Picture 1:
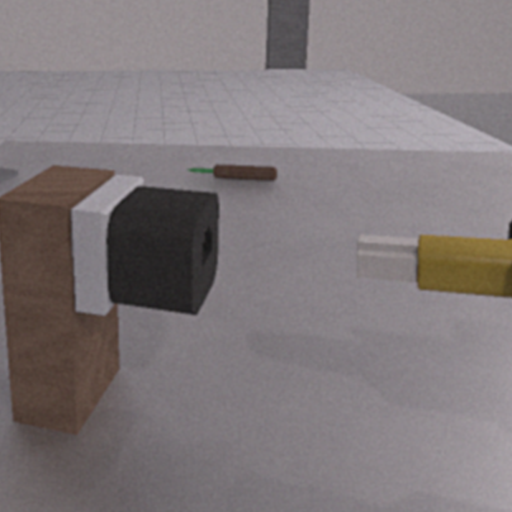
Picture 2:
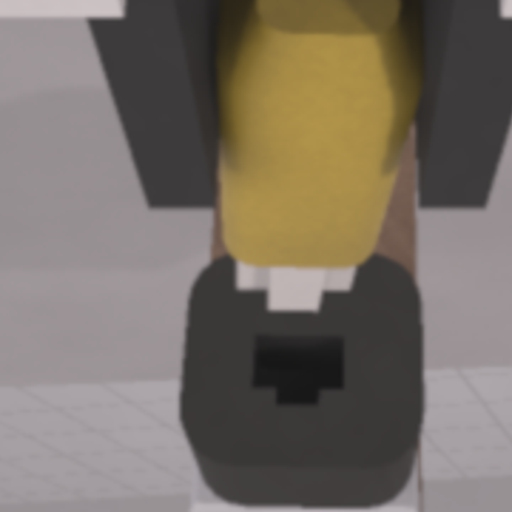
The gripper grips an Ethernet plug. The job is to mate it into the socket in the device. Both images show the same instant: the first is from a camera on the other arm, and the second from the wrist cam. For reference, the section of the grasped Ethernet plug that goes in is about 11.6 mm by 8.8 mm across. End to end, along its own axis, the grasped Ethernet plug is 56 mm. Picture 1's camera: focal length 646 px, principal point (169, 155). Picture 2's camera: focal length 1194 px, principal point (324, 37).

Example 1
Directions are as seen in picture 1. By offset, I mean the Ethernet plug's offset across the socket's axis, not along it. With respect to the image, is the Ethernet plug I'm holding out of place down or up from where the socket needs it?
up
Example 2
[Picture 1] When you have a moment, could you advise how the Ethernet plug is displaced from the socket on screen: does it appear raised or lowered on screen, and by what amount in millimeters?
Raised, 2.2 mm
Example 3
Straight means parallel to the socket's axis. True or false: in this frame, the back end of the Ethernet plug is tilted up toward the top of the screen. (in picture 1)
True
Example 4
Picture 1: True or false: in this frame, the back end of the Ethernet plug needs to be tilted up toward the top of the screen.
False
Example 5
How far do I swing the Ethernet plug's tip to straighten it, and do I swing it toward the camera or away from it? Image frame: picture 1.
5.6°, toward the camera
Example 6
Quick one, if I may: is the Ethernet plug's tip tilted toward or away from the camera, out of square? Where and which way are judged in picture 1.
Away
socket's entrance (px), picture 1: (207, 247)
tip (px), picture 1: (358, 257)
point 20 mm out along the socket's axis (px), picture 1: (276, 255)
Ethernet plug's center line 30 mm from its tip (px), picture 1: (481, 266)
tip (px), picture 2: (293, 259)
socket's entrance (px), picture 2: (298, 361)
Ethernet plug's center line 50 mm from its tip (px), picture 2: (322, 27)
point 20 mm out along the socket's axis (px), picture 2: (294, 309)
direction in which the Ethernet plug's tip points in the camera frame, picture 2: [-0.06, 0.48, 0.88]
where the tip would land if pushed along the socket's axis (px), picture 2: (303, 381)
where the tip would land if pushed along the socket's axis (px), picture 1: (206, 239)
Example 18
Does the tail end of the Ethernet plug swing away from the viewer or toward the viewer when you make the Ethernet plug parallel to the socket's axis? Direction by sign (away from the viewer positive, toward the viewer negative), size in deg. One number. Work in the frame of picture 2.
4.8
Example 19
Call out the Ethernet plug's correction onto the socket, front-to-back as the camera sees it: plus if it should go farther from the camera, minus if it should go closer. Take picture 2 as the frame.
+2.8 mm
